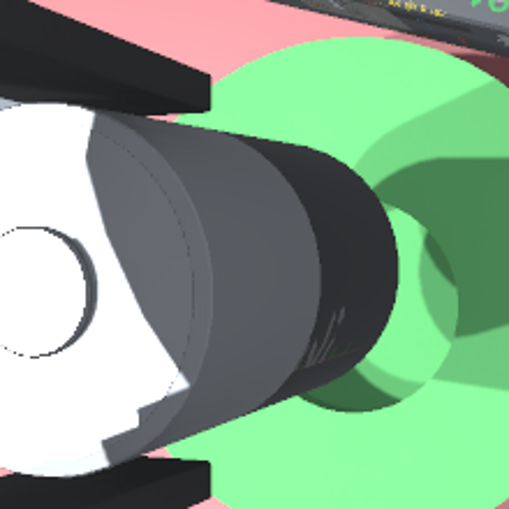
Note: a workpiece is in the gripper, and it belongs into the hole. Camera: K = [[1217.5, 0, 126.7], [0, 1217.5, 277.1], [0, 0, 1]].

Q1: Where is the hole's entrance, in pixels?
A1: (348, 305)

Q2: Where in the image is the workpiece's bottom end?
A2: (276, 268)

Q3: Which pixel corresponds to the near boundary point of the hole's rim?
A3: (457, 299)

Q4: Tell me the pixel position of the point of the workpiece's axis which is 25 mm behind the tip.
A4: (200, 275)

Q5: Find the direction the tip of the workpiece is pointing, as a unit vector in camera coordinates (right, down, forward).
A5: [0.45, -0.04, 0.89]

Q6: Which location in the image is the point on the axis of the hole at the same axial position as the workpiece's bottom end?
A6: (275, 313)

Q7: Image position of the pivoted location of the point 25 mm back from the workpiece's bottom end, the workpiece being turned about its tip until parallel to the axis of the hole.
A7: (203, 269)

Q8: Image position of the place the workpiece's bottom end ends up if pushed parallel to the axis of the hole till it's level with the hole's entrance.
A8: (348, 267)

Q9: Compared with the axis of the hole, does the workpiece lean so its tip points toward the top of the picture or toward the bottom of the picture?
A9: up

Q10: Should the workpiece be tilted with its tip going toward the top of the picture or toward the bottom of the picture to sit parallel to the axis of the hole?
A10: down

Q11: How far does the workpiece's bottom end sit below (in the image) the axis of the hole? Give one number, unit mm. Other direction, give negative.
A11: -6

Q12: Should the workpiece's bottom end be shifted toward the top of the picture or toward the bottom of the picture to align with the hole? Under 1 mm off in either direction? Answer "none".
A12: down

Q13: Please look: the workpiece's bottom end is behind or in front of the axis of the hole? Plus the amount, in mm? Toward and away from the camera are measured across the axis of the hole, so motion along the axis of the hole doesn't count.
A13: 0 mm

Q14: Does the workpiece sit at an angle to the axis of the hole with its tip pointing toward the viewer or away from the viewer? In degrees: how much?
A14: 1 degree toward
